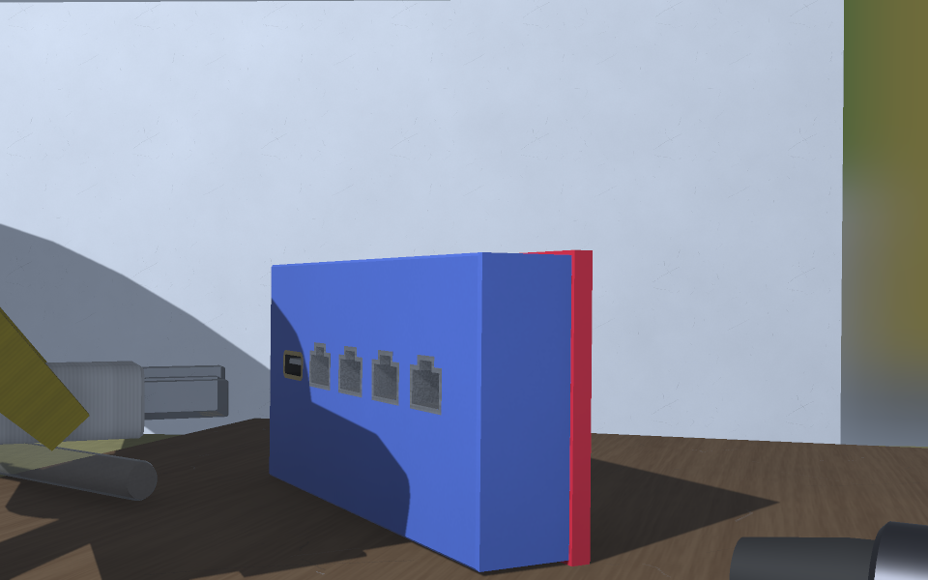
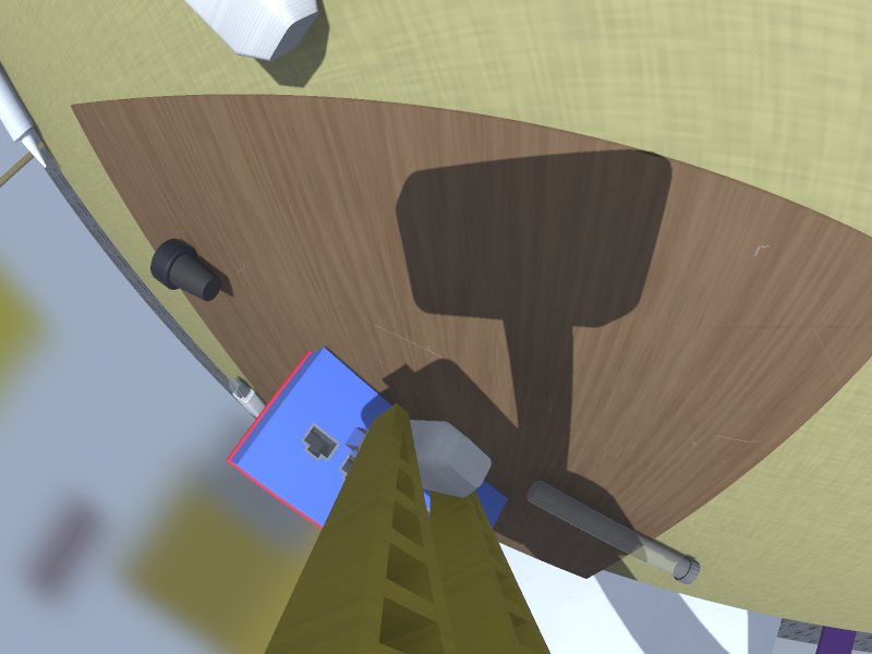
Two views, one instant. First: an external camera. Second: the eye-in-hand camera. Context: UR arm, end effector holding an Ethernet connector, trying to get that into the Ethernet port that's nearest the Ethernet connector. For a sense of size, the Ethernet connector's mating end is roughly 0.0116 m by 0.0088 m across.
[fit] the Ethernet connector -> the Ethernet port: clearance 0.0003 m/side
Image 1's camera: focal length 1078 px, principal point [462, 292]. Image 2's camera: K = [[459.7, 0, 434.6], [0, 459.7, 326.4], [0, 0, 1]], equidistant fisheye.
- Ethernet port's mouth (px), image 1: [425, 388]
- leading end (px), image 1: [222, 395]
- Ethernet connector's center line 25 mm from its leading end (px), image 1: [80, 400]
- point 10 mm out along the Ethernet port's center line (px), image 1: [380, 390]
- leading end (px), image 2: [362, 446]
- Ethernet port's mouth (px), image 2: [320, 442]
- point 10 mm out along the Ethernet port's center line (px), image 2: [329, 443]
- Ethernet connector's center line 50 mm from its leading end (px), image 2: [469, 462]
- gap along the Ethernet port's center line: 42.1 mm
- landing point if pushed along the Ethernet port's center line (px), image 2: [320, 442]
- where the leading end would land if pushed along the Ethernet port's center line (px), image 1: [425, 387]
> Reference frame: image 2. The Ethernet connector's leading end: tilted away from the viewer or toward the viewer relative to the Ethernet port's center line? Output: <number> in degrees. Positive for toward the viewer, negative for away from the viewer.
5.2
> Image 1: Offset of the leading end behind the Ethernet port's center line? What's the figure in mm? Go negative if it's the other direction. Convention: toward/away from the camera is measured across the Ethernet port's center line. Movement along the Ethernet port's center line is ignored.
-0.1
